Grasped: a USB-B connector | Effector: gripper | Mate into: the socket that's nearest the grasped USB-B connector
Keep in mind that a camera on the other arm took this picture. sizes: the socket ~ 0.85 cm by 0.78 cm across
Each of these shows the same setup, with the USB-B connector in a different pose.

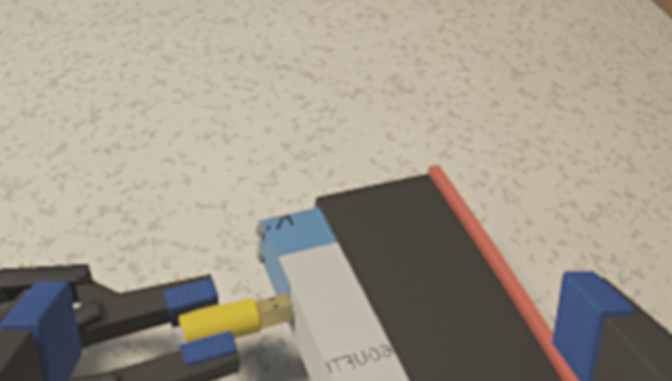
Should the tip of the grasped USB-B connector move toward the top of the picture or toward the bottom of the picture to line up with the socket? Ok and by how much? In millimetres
2 mm down
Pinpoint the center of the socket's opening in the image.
(290, 312)

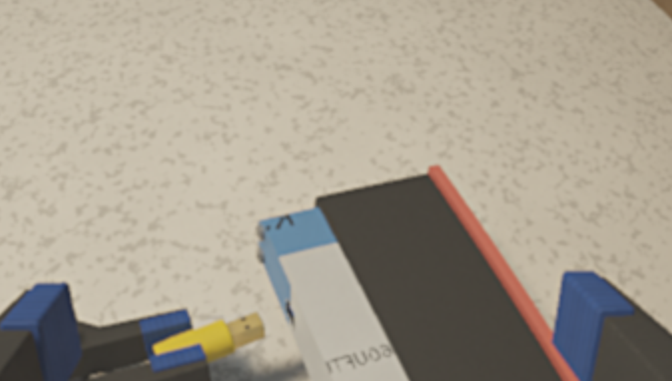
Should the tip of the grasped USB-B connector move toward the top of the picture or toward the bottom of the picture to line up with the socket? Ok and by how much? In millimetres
1 mm up
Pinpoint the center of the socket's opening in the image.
(290, 312)

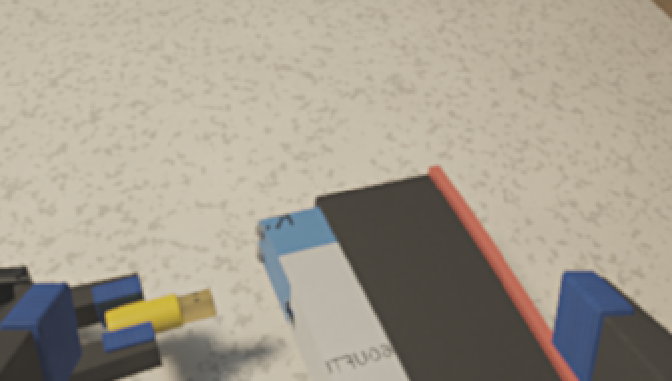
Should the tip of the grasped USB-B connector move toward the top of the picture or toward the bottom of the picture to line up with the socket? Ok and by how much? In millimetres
11 mm down
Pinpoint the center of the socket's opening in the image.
(290, 312)

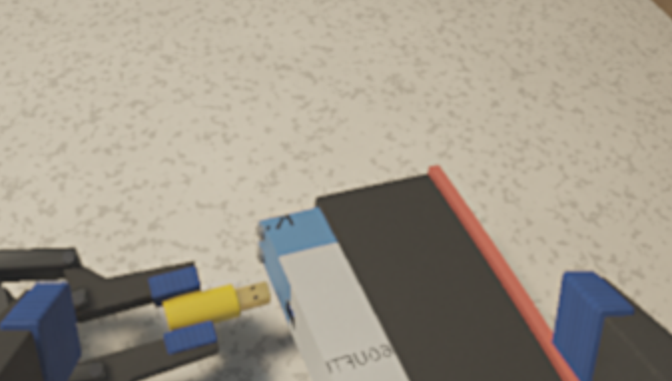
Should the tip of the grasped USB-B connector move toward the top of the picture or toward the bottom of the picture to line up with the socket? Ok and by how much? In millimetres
9 mm down
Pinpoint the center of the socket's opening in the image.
(290, 312)

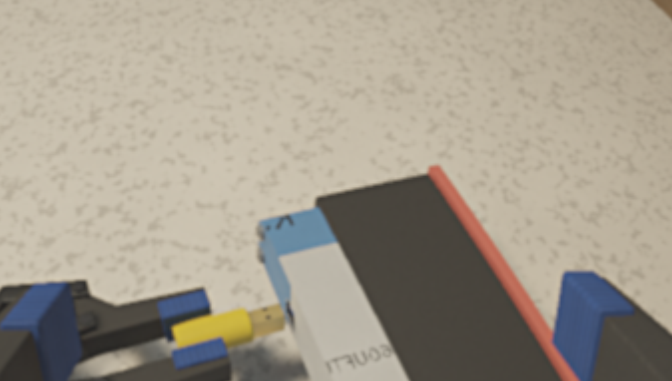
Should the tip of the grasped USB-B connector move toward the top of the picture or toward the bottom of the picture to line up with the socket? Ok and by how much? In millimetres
0 mm
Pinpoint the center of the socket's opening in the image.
(290, 312)

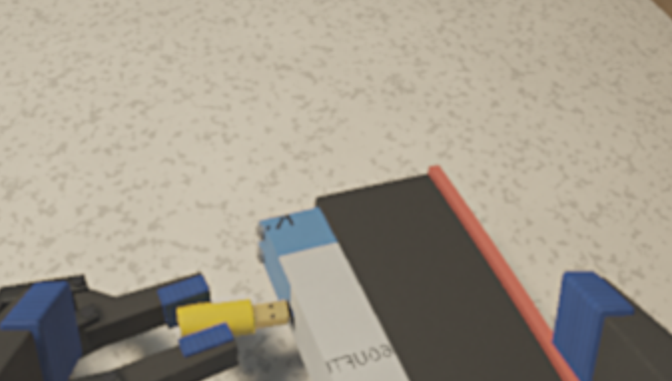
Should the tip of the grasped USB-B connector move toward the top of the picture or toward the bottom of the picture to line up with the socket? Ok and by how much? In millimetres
1 mm down
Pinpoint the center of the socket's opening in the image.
(290, 312)

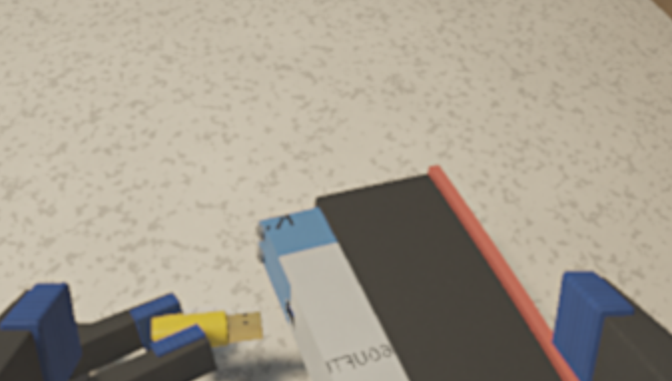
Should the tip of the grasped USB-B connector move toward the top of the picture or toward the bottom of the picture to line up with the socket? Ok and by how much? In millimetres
1 mm up
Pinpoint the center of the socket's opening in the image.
(290, 312)

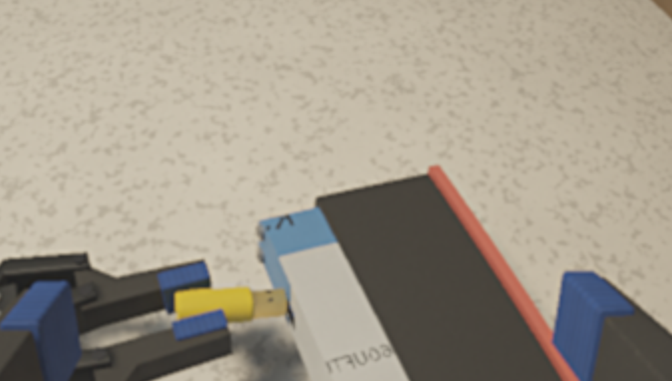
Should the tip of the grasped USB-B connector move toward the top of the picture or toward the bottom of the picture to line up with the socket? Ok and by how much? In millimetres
5 mm down
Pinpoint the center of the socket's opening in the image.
(290, 312)
